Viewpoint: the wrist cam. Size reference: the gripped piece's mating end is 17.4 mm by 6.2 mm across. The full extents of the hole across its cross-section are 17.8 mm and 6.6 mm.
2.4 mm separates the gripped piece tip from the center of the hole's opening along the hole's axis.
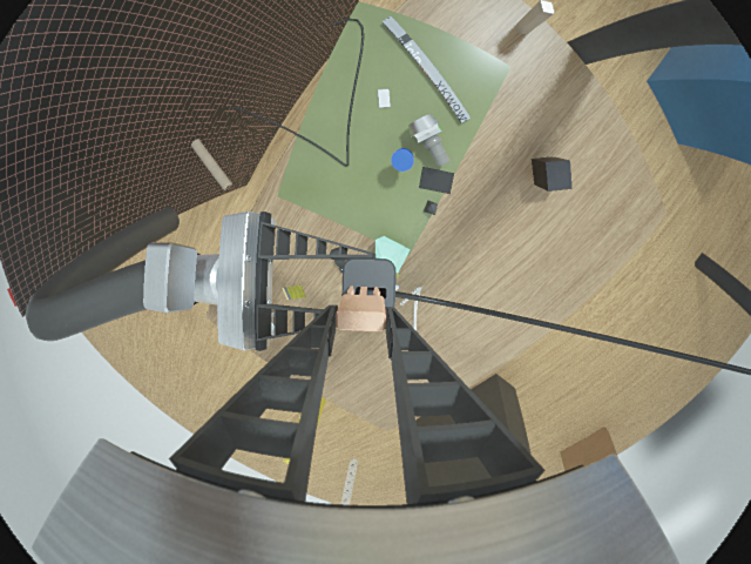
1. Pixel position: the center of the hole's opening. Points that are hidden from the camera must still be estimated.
(371, 293)

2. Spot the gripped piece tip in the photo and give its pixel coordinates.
(363, 291)

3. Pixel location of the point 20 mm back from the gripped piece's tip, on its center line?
(362, 304)

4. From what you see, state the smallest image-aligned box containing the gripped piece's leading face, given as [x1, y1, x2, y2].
[350, 285, 377, 297]

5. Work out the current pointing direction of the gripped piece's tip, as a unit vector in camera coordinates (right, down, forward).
[0.01, -0.27, 0.96]

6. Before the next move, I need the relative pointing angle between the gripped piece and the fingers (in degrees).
5

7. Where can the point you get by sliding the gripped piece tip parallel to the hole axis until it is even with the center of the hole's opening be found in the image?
(364, 291)

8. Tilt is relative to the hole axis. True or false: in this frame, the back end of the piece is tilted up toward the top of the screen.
False

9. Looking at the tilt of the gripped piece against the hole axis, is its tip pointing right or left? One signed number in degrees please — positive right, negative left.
-4

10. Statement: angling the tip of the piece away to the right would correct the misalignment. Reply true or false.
true

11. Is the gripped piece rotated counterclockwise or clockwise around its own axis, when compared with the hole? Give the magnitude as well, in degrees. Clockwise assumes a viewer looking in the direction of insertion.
1 deg clockwise

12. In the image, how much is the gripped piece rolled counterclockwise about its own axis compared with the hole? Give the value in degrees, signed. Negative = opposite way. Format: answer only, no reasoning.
-1
